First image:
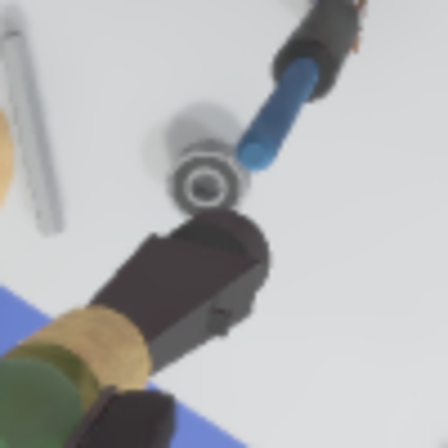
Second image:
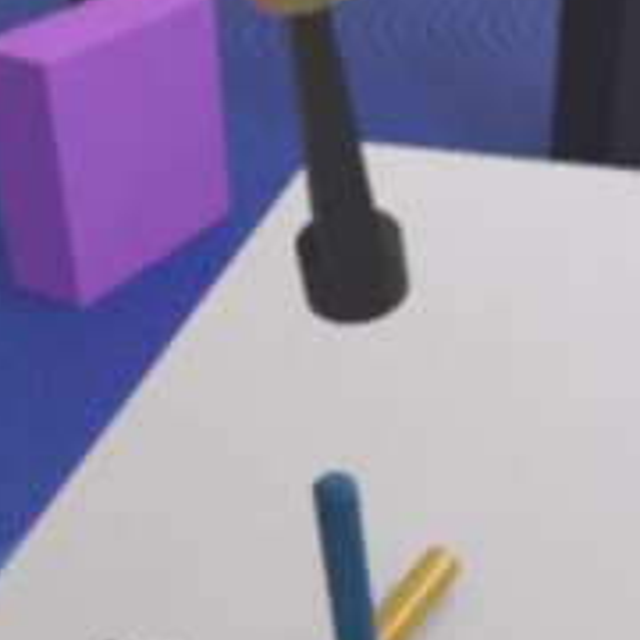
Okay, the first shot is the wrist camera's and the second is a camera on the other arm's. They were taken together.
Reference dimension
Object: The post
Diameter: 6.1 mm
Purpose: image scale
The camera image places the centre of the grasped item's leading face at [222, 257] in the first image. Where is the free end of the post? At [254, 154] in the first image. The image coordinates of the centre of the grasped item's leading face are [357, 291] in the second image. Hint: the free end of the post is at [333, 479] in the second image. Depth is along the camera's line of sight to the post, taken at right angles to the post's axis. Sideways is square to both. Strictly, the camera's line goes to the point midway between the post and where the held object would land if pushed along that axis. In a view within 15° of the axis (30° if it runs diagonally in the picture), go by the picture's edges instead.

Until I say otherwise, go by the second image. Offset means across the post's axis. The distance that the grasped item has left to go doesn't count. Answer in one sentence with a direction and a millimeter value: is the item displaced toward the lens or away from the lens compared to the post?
It is displaced 2 mm away from the lens.

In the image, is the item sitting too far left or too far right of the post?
Right

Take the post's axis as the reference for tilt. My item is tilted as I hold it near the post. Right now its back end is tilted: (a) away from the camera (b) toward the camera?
b

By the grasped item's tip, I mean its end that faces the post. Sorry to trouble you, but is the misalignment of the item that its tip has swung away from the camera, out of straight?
Yes

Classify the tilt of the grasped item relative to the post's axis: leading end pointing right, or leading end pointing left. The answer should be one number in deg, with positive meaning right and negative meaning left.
+3

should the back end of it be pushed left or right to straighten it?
right
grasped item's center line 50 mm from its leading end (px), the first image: [47, 400]
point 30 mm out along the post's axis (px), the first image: [216, 217]
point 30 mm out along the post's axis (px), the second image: [305, 283]
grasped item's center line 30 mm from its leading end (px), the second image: [319, 75]
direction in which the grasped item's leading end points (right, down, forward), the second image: [0.10, 0.76, 0.64]
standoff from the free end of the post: 27 mm
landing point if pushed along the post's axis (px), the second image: [377, 464]
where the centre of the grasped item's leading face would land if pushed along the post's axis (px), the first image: [255, 195]

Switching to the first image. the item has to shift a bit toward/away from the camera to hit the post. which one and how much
toward, 5 mm

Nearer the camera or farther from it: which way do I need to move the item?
Nearer the camera.
